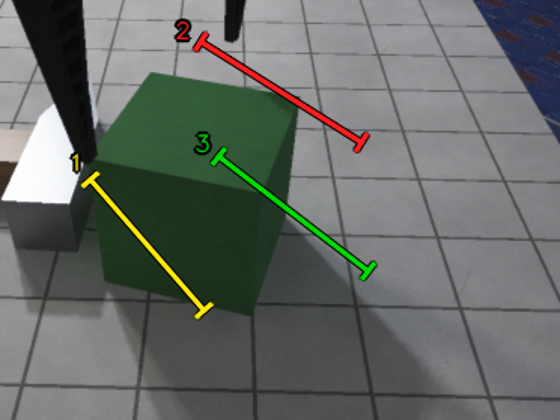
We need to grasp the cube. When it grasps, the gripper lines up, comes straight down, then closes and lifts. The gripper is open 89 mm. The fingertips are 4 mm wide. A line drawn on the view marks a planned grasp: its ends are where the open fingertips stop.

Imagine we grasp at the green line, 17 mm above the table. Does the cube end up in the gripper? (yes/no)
no
